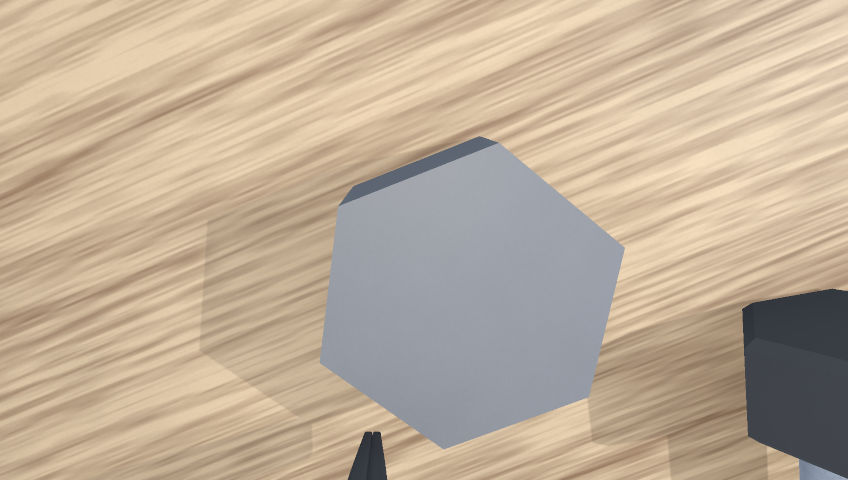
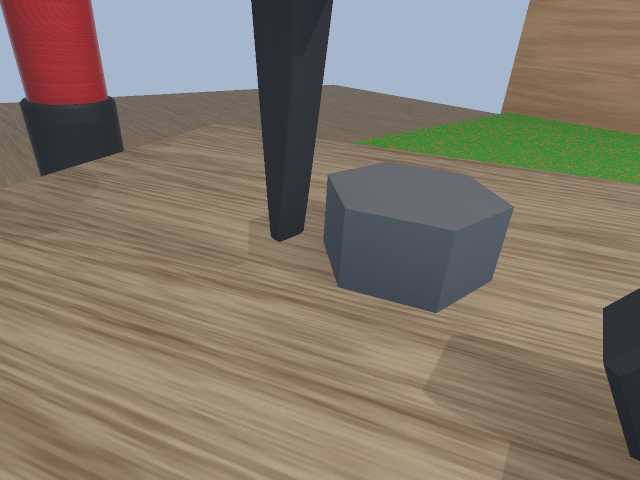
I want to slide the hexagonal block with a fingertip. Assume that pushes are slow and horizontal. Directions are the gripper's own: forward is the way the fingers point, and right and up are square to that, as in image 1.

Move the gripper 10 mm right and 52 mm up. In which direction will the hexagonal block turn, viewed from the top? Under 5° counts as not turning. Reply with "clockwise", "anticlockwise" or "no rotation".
clockwise
